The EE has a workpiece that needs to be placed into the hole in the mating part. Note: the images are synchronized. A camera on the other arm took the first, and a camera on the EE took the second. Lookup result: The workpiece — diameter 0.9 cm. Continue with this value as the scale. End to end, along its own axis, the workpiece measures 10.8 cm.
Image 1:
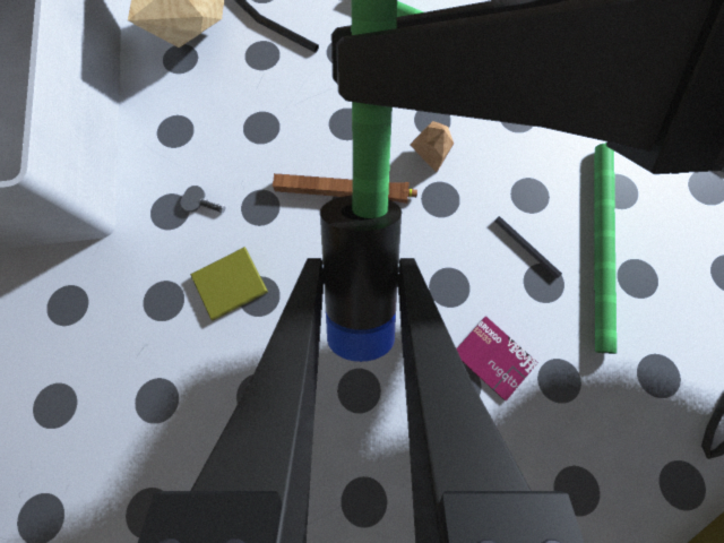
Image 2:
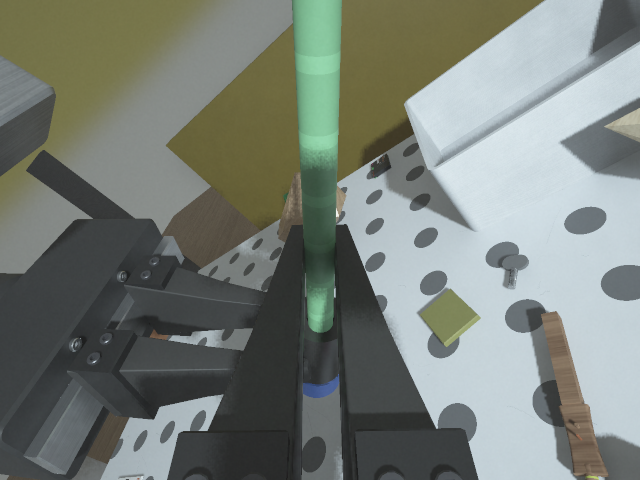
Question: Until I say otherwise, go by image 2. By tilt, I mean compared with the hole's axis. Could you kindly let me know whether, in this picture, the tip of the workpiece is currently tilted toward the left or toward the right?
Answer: The tip is tilted toward the right.

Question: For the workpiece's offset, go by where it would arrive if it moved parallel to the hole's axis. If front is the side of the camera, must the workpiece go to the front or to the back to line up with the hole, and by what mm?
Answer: To the back, 2.4 mm.

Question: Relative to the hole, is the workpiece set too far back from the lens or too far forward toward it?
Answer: Too far forward toward the lens, 2.4 mm.
